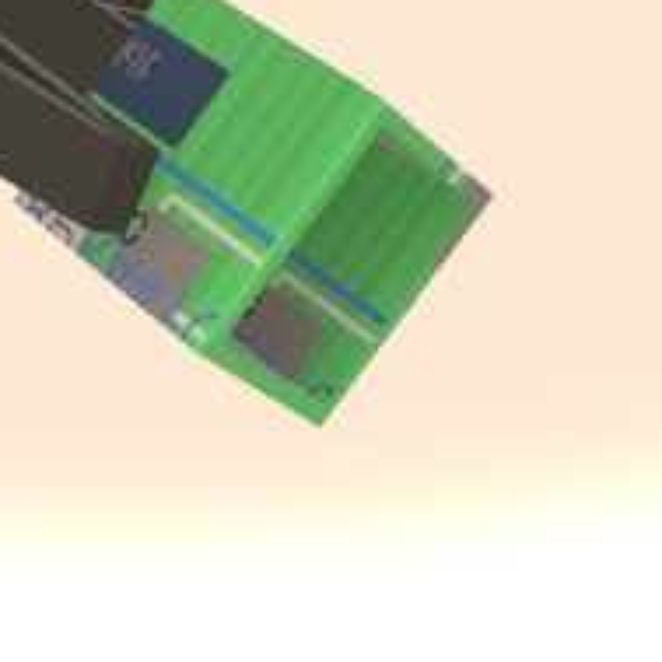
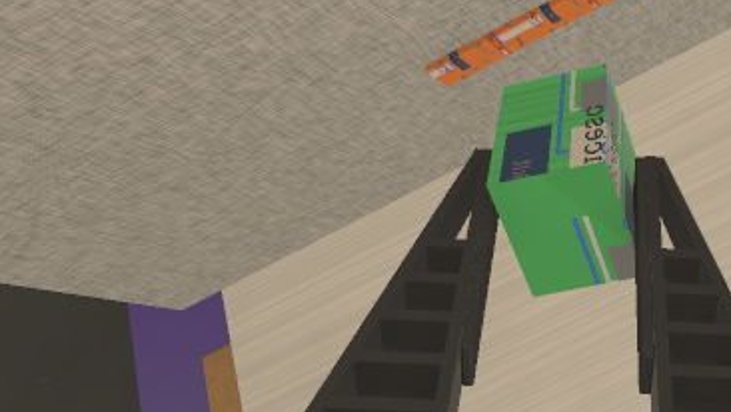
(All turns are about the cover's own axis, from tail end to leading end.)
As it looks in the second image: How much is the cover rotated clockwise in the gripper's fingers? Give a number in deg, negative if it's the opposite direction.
-18
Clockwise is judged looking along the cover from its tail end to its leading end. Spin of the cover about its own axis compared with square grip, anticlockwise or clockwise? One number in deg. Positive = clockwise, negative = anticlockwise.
-18
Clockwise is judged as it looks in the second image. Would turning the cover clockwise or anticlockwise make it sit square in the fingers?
Clockwise
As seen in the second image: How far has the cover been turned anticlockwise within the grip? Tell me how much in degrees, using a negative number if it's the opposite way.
18
